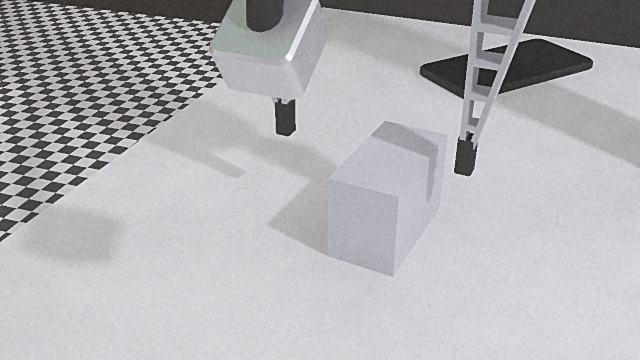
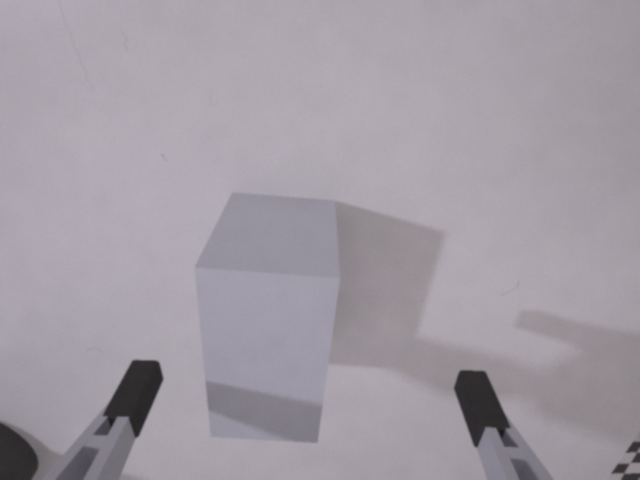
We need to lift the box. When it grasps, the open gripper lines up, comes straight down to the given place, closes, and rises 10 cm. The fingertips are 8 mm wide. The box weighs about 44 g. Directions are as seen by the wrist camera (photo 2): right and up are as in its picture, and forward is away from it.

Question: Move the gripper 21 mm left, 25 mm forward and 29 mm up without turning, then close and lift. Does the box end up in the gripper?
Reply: Yes

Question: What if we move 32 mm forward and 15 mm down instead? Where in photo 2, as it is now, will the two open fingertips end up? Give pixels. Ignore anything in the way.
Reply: [192, 380] and [430, 388]

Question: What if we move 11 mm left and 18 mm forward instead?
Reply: [152, 355] and [412, 363]

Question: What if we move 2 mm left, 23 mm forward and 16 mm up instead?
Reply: [180, 312] and [431, 321]

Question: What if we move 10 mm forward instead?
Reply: [173, 360] and [446, 369]

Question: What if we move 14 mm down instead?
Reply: [162, 409] and [455, 418]

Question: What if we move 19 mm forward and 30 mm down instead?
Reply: [181, 428] and [439, 436]

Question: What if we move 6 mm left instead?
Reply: [144, 370] and [438, 379]

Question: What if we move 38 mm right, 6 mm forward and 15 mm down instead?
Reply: [273, 406] and [553, 414]
